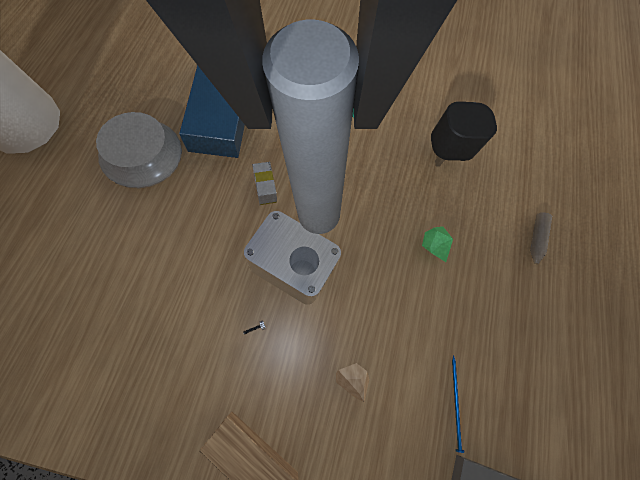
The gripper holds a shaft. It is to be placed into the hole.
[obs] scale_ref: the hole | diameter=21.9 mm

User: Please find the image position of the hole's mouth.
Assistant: (304, 260)

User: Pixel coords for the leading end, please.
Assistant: (319, 215)

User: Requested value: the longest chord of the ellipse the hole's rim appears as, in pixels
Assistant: 30

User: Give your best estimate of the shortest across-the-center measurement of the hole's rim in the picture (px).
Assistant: 29

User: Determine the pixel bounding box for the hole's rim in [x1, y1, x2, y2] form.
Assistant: [289, 246, 319, 275]

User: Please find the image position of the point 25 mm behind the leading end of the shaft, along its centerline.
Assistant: (318, 195)

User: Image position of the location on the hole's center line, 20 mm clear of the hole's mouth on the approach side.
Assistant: (305, 252)

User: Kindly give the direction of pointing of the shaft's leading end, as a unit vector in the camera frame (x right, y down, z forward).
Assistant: [0.00, 0.27, 0.96]

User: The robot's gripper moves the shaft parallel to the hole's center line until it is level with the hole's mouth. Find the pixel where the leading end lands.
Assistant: (308, 261)

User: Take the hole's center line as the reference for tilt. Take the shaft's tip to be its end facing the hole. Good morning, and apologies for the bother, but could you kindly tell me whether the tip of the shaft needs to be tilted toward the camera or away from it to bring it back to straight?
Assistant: Toward

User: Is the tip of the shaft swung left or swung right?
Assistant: It's swung right.

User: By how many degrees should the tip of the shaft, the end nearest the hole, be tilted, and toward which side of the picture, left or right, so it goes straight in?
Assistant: 5° to the left

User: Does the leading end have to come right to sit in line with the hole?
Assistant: No
